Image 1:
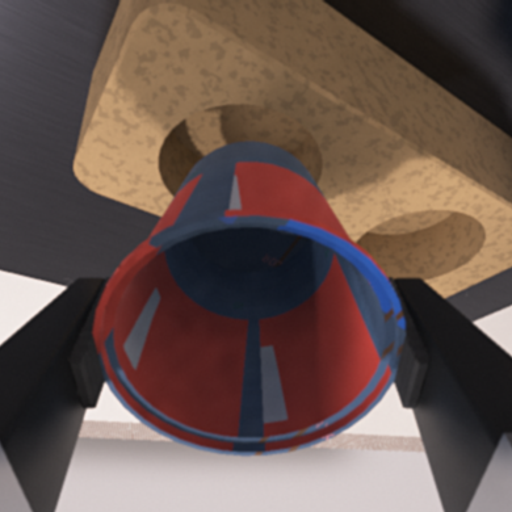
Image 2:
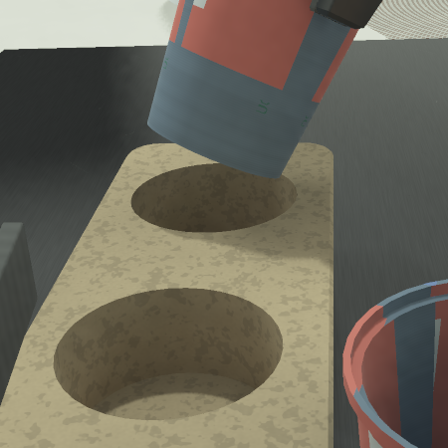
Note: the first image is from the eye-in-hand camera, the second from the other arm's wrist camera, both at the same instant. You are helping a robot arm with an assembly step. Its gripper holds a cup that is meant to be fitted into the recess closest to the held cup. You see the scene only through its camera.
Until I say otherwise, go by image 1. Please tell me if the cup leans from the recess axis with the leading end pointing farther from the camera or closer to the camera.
farther
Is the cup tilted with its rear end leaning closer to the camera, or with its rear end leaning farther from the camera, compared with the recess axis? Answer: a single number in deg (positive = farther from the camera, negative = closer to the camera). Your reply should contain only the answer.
-28
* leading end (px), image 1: (249,212)
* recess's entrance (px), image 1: (240,172)
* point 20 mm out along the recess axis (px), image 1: (239,237)
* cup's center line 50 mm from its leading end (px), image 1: (249,344)
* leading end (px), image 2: (214,149)
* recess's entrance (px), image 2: (213,194)
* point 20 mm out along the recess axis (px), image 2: (208,117)
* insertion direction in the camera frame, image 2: [0.04, 0.86, 0.51]
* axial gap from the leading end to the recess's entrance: 12.8 mm
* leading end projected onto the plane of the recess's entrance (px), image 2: (217,198)
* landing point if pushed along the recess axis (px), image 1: (249,172)
